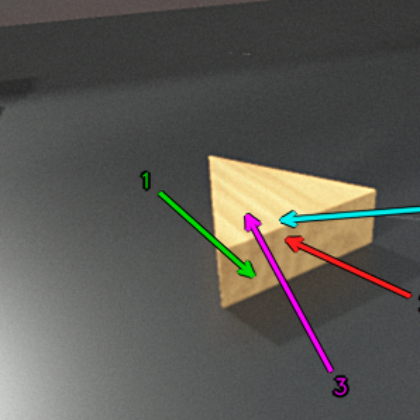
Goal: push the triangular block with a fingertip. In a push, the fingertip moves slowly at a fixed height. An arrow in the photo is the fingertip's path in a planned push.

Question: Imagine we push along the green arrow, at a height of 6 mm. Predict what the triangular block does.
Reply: It slides, and turns counterclockwise by about 15° (seen from above).
